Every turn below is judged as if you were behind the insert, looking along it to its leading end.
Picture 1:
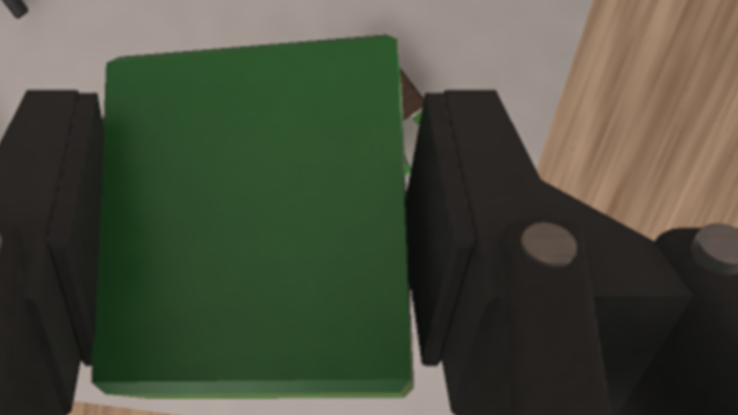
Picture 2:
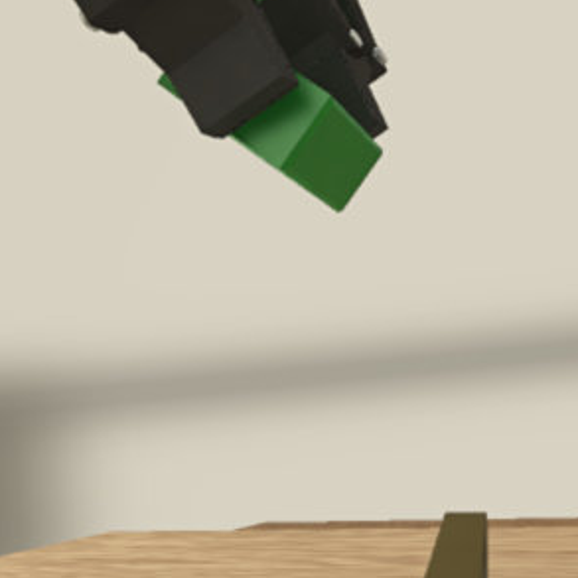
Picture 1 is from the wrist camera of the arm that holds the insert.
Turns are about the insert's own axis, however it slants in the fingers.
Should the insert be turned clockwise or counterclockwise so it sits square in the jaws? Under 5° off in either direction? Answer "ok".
clockwise
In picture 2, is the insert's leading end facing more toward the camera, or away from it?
toward
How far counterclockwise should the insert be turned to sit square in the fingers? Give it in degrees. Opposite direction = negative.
-11
